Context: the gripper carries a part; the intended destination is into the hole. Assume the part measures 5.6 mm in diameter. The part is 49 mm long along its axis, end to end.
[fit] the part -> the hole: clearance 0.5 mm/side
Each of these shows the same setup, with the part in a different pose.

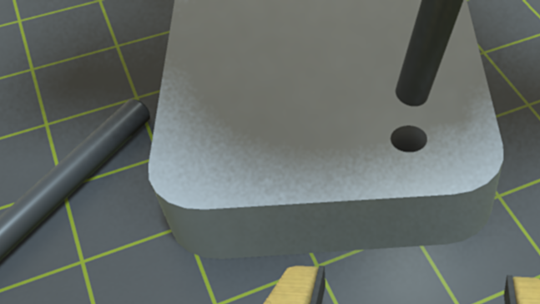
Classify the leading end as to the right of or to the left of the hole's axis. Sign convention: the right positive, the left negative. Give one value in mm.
0.0
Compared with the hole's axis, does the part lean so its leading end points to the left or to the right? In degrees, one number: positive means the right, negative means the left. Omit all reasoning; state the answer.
-10
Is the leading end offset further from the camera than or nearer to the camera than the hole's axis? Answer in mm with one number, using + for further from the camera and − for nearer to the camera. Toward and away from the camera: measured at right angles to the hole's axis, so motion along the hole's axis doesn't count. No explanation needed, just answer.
0.0
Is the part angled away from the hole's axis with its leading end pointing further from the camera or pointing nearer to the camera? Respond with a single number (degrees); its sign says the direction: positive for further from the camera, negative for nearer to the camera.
7
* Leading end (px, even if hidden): (410,95)

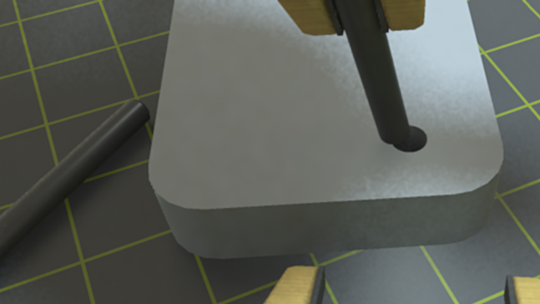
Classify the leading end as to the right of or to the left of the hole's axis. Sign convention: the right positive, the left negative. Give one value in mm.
-2.5
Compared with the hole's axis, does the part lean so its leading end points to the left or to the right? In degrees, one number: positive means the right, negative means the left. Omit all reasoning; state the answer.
10
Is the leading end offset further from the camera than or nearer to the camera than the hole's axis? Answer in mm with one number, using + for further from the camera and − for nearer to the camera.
-0.4
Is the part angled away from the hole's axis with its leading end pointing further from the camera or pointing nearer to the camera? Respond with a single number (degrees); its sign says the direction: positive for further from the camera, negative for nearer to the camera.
11
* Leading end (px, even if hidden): (395,133)

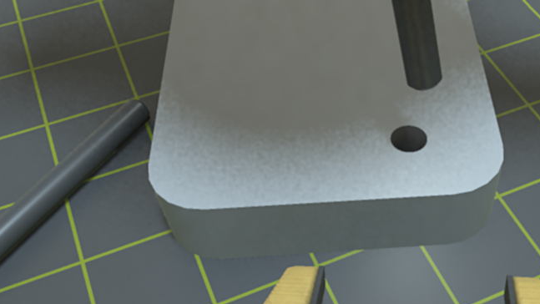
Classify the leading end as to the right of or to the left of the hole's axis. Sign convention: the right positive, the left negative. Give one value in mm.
2.1
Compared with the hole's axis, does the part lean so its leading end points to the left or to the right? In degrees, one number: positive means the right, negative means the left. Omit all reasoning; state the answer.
12
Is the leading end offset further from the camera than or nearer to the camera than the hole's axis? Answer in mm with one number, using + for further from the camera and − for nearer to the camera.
-3.5
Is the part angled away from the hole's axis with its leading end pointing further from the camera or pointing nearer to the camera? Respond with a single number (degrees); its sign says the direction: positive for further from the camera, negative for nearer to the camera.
-14
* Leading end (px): (425,83)

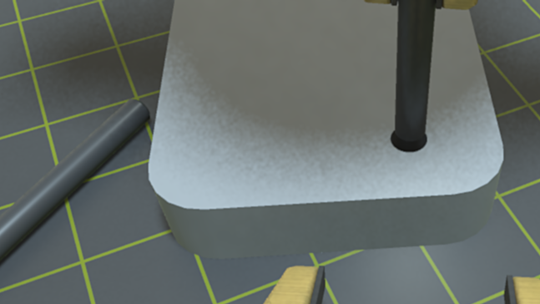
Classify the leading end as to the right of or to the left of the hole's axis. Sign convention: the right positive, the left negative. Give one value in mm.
0.1
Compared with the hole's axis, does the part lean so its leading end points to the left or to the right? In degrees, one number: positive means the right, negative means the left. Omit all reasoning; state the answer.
0
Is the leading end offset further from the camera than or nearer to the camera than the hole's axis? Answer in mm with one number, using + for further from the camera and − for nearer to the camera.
1.4
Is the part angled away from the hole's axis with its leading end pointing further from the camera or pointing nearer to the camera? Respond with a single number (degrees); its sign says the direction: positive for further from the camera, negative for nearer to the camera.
0
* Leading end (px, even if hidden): (410,132)

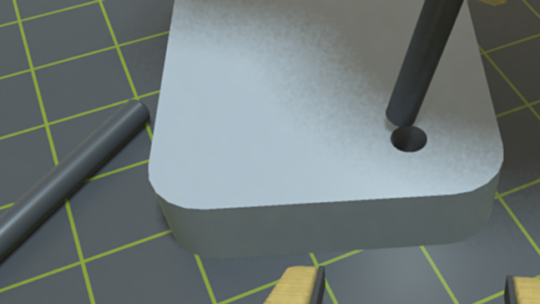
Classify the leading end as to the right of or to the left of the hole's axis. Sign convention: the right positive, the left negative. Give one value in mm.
-1.9
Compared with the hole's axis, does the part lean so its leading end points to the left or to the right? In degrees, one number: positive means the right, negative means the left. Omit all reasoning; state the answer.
-15
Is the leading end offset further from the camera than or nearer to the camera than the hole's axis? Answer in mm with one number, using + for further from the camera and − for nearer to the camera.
3.2
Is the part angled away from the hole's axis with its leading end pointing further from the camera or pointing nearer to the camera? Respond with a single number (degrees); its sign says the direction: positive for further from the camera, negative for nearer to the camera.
-4
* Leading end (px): (399,118)

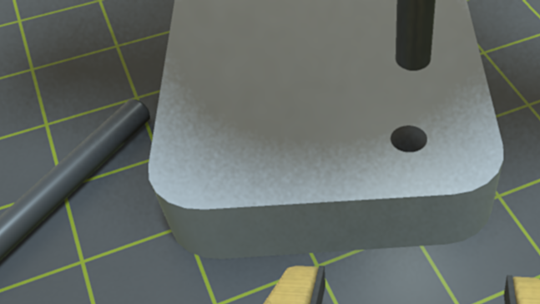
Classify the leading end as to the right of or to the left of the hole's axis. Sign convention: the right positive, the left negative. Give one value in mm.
0.0
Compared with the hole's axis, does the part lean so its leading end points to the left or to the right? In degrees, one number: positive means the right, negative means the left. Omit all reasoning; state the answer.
0
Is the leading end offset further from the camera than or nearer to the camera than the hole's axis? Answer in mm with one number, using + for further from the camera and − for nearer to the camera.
0.0
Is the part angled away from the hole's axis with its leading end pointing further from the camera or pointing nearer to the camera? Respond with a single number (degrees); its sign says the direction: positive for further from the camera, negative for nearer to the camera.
0
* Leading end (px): (412,62)

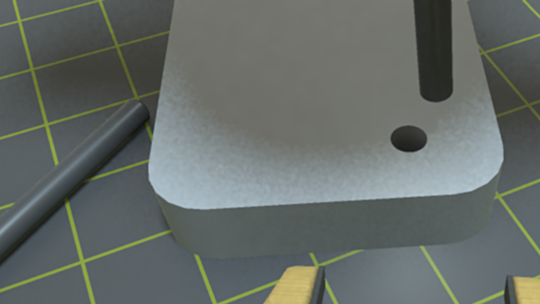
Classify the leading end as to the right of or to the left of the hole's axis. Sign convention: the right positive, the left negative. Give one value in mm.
4.2
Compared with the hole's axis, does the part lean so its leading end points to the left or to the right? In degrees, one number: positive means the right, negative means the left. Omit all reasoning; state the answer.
6
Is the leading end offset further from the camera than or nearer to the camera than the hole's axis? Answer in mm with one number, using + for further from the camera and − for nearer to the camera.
1.3
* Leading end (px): (436,93)

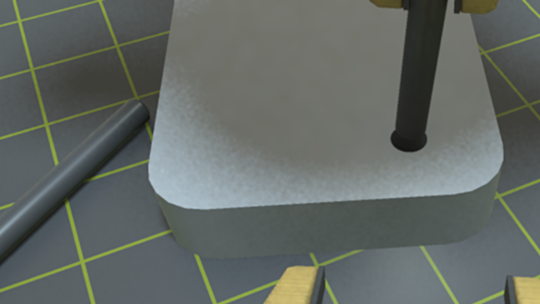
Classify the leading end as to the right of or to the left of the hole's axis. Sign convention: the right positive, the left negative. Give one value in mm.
0.2
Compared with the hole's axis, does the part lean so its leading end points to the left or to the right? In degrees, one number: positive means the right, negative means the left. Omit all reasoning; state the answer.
-3
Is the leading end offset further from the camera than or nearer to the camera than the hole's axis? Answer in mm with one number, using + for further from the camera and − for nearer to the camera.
1.7
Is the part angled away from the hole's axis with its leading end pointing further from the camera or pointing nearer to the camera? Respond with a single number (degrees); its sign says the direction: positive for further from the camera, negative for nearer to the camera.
3
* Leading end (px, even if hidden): (410,130)
